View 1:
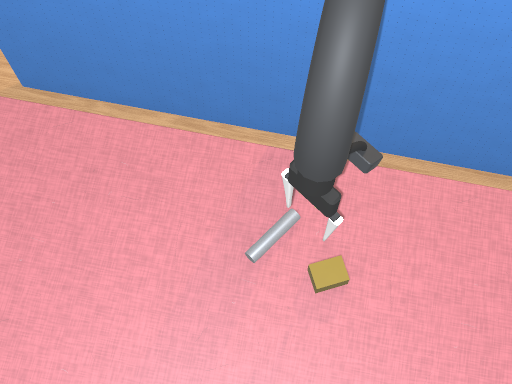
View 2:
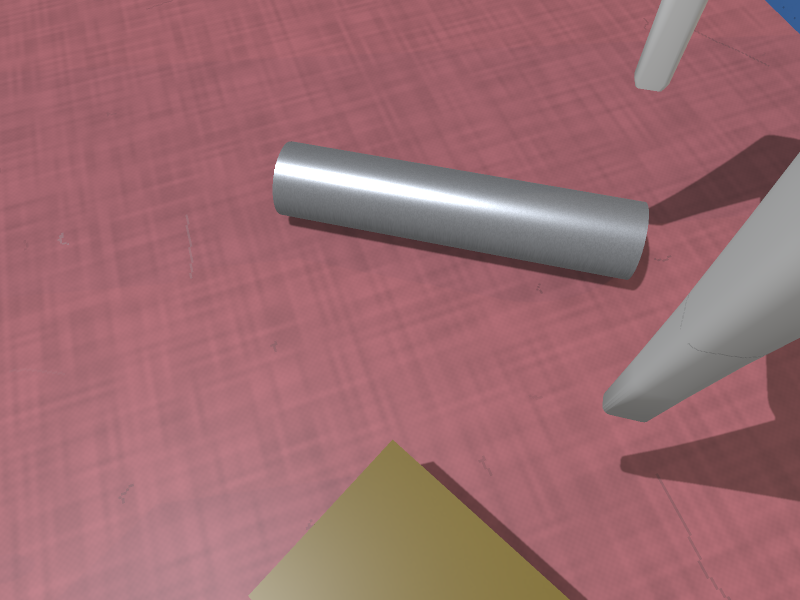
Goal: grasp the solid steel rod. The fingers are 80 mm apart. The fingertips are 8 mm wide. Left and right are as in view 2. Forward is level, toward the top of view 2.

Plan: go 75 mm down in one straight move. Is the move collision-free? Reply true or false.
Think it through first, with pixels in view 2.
Path of the gripper's tip: (638, 221) to (561, 360)
Height above the table: 67 mm to -8 mm
After 43 mm, a finger hits the solid steel rod at (607, 201).
Answer: false
